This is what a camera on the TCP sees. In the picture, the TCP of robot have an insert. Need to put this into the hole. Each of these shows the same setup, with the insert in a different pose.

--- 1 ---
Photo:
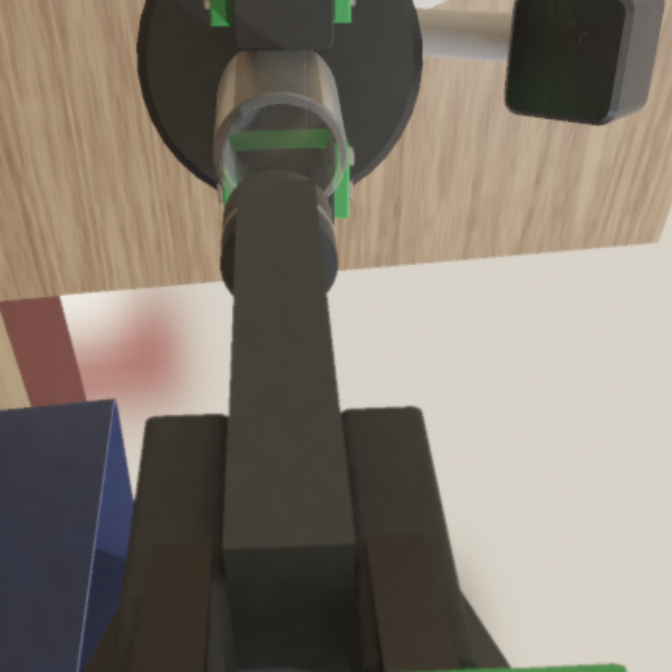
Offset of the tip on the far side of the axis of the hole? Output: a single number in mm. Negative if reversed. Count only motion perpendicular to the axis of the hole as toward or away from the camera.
4.5
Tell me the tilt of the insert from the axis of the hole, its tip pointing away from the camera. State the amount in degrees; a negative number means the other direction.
2
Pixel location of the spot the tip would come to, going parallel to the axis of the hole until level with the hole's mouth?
x=276, y=182
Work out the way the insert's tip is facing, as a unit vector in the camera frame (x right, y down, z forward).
[-0.05, -0.64, 0.76]

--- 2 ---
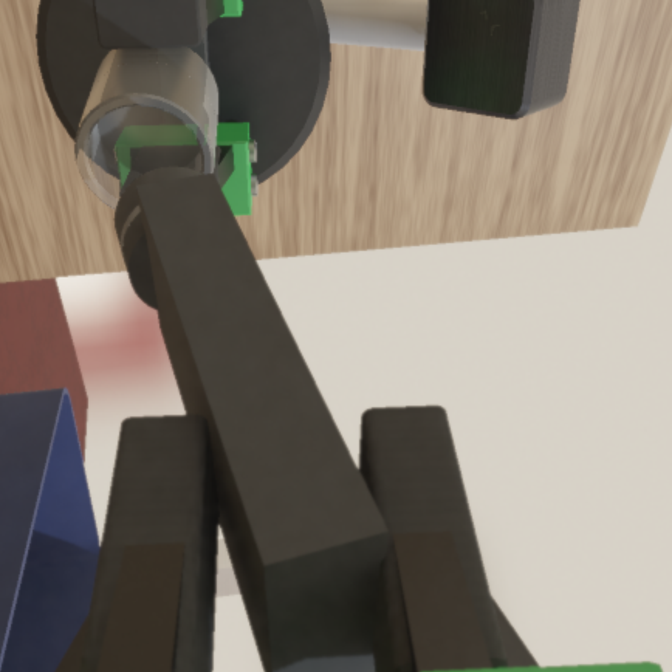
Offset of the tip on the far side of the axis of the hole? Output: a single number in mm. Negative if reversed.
2.0
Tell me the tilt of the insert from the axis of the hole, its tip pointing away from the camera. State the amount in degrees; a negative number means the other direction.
5
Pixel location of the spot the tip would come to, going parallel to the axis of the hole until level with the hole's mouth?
x=175, y=178
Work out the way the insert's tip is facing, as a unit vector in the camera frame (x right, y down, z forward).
[-0.31, -0.64, 0.70]

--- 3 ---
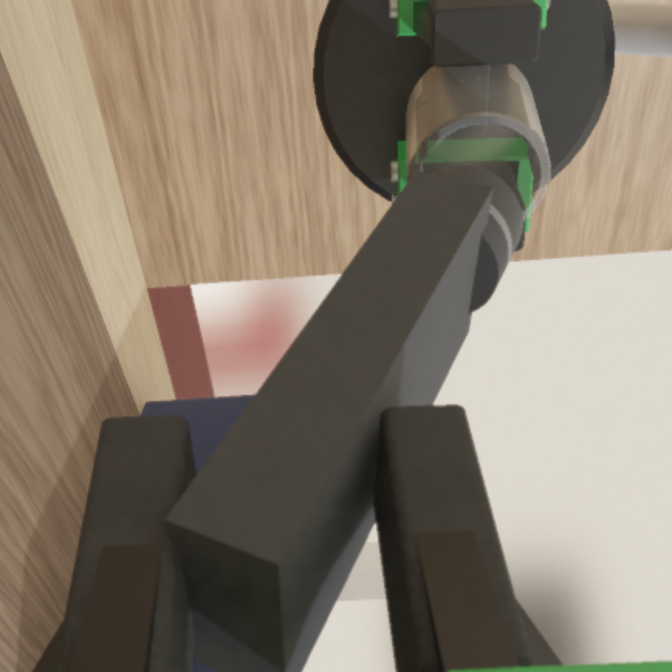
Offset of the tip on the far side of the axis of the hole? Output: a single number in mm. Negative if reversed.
0.7
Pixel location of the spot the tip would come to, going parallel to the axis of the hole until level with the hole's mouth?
x=464, y=186
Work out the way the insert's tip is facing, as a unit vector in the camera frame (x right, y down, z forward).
[0.42, -0.63, 0.66]

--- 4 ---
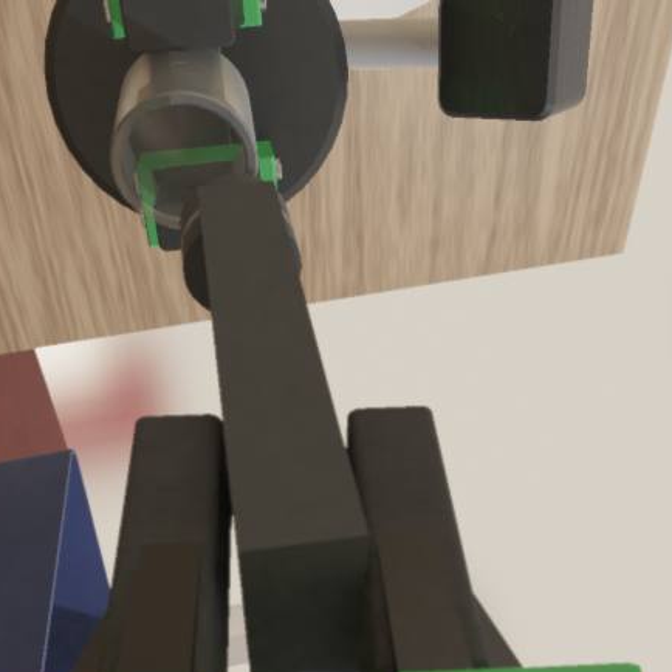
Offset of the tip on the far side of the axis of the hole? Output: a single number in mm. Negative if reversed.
9.2
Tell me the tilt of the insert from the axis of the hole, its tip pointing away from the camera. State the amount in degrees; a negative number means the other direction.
-1
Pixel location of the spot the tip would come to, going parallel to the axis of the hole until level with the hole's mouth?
x=234, y=217
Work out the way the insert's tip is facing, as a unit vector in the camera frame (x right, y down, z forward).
[-0.15, -0.63, 0.76]

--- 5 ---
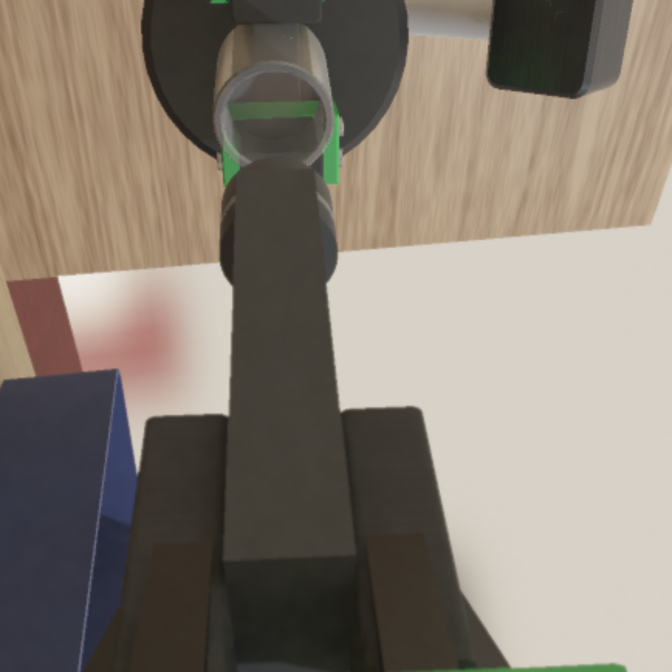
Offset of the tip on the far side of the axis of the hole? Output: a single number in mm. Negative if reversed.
0.0
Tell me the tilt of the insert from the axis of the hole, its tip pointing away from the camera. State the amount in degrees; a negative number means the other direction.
0
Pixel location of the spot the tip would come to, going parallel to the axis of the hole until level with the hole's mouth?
x=273, y=122
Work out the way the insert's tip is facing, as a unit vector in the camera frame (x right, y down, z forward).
[-0.05, -0.67, 0.74]

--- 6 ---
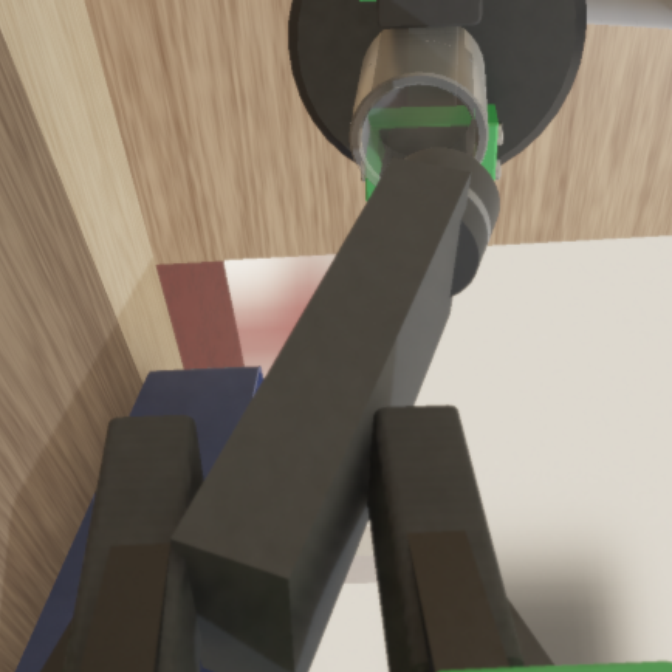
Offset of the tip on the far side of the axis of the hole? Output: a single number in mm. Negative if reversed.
2.2
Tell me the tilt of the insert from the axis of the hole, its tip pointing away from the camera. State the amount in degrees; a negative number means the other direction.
-1
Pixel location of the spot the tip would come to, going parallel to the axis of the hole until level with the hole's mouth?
x=444, y=153
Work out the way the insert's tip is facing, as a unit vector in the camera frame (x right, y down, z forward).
[0.36, -0.67, 0.64]

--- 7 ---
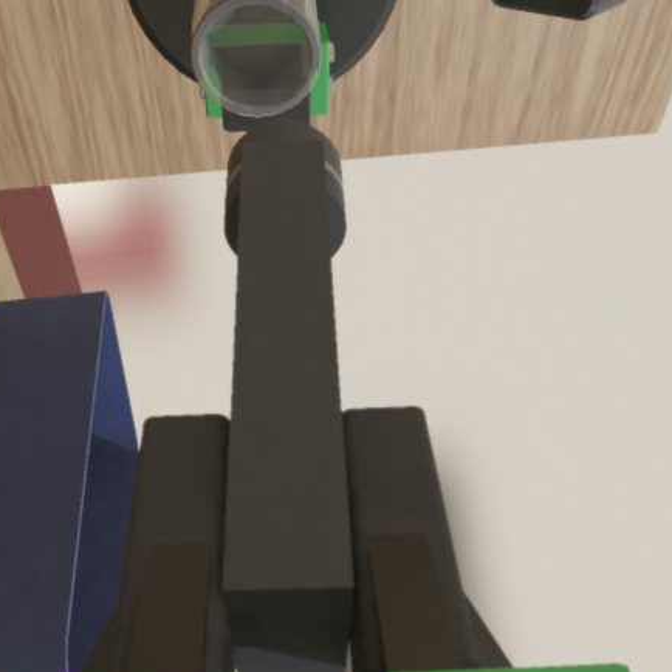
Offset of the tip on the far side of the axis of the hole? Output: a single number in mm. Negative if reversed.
3.0
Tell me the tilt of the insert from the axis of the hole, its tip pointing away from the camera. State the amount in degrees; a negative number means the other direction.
0
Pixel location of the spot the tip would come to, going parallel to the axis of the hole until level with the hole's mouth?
x=279, y=75
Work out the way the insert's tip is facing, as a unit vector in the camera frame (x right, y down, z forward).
[-0.03, -0.76, 0.65]

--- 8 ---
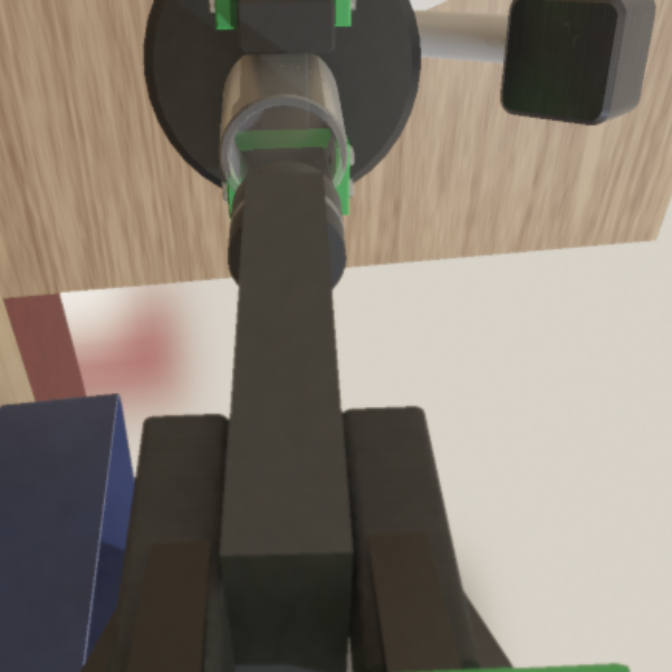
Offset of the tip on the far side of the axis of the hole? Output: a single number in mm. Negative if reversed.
0.1
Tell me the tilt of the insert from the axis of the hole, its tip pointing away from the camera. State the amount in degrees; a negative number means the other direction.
0
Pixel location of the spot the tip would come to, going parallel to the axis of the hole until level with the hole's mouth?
x=283, y=158
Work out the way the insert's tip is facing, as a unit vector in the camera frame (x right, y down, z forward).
[-0.02, -0.66, 0.75]
